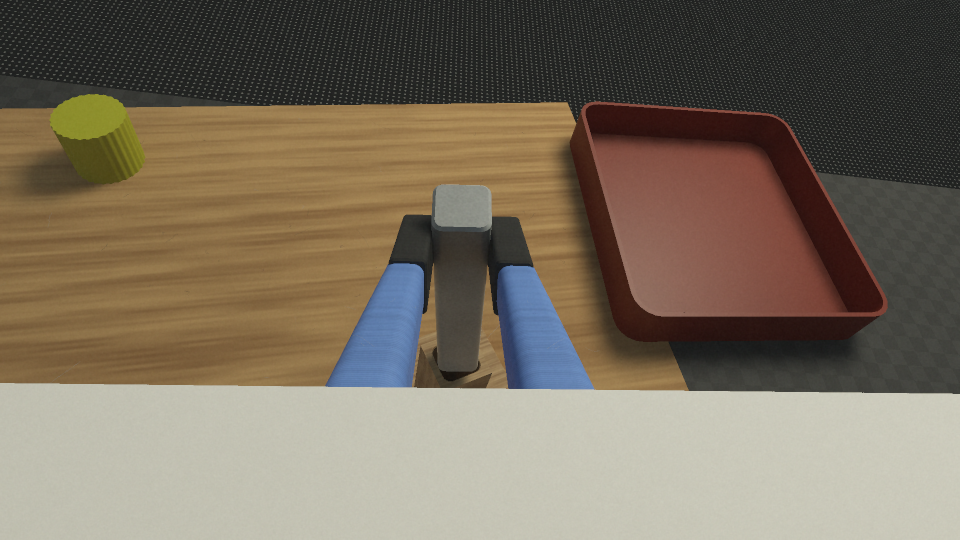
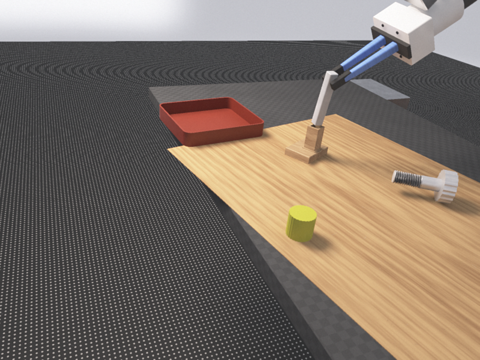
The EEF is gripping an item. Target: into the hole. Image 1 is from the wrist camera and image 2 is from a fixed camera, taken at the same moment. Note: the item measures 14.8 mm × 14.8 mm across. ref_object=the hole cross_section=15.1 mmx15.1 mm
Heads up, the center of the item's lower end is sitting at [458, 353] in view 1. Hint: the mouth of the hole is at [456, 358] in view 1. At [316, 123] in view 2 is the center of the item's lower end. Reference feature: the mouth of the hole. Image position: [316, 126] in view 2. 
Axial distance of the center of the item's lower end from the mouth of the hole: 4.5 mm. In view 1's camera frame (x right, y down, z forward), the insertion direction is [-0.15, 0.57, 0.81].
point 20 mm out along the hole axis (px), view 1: [463, 333]
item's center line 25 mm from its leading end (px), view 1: [458, 323]
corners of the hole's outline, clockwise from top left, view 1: [430, 348], [465, 336], [482, 369], [446, 383]
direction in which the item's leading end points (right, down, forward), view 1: [-0.04, 0.54, 0.84]
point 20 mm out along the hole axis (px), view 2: [318, 114]
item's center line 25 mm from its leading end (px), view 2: [320, 110]
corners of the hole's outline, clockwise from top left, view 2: [309, 125], [314, 123], [322, 126], [317, 128]
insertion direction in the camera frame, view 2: [-0.08, 0.86, 0.51]
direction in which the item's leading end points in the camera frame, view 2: [-0.17, 0.80, 0.57]
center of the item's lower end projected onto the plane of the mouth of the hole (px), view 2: [316, 126]
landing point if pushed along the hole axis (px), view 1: [456, 359]
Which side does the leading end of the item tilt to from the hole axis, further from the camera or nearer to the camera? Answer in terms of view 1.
further
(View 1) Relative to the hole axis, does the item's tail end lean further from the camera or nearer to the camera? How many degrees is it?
4 deg nearer
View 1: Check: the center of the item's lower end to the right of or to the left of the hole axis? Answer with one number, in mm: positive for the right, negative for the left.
0
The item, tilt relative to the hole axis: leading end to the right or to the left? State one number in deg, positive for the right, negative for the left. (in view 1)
6
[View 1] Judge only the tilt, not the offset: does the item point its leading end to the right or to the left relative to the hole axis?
right
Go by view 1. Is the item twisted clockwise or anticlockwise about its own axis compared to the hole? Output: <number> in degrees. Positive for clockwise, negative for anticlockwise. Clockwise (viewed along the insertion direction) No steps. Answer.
26
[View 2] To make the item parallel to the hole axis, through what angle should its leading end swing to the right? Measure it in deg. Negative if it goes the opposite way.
6
